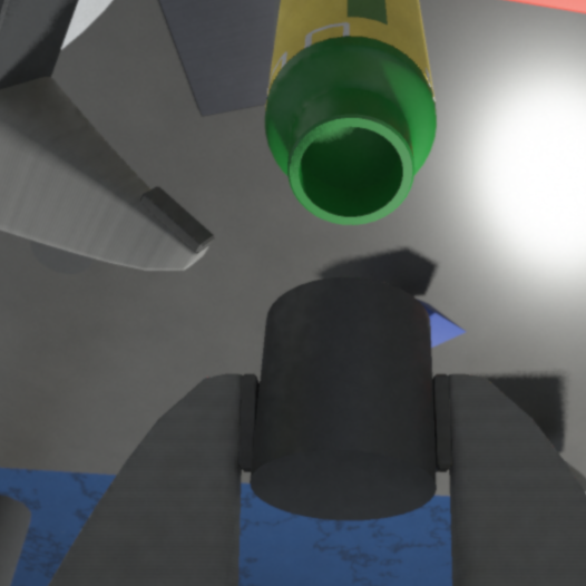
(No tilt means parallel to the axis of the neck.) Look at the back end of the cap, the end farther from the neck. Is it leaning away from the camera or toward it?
Away
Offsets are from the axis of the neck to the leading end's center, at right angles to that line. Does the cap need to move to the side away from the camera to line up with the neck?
No
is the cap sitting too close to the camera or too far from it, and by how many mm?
too far from the camera, 14 mm
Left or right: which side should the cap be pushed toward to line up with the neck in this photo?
right
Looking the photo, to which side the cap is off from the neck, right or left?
Left
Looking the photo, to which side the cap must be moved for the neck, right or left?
Right
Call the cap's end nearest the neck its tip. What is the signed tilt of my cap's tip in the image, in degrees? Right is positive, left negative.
2°
